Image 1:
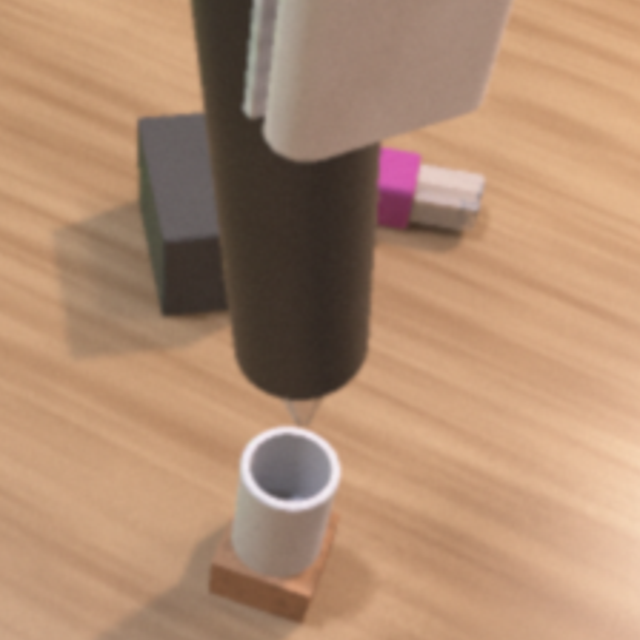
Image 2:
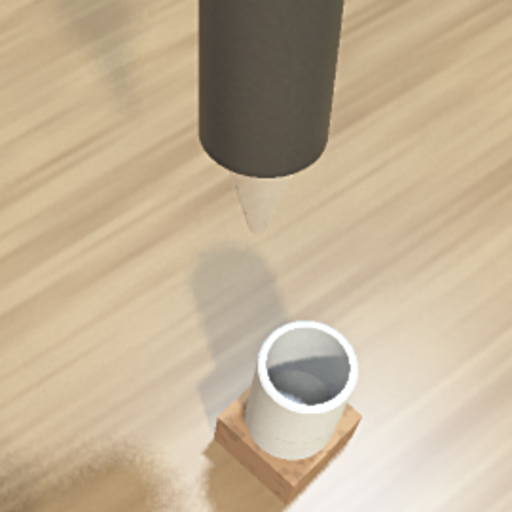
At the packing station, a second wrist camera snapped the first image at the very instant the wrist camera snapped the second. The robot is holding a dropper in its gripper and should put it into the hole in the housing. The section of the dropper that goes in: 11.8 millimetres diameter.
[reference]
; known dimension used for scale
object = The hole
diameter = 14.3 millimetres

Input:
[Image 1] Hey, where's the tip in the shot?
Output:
[303, 420]

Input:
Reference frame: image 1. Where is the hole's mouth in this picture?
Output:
[290, 467]

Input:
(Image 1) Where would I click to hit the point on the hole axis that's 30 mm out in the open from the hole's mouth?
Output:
[312, 353]

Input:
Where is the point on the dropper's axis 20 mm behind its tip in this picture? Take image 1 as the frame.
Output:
[300, 340]

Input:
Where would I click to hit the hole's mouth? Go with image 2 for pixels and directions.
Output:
[308, 365]

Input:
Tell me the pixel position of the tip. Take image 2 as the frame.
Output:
[257, 227]

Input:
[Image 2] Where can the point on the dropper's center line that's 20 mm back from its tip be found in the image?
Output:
[263, 127]

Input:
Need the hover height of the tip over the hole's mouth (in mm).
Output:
32

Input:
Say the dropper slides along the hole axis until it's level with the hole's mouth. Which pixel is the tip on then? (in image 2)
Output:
[239, 324]

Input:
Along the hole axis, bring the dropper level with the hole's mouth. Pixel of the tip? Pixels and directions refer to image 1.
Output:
[280, 534]

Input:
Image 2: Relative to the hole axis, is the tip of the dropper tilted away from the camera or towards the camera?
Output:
towards

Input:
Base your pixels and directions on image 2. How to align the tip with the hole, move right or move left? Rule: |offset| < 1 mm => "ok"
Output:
right

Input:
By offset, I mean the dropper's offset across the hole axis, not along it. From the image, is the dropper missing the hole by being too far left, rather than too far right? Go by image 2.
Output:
Yes

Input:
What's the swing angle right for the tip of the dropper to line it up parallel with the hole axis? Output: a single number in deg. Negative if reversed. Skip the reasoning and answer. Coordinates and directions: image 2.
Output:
-5

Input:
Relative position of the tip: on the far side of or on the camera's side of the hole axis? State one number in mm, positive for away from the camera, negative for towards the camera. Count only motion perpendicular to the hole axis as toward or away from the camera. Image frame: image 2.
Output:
4

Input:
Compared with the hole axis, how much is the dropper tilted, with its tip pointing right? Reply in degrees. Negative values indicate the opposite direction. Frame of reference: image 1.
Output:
6

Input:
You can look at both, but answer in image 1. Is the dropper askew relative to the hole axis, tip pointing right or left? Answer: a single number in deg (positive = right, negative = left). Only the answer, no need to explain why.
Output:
6

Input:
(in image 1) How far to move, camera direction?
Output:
14 mm away from the camera.

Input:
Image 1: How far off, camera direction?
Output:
14 mm too close to the camera.
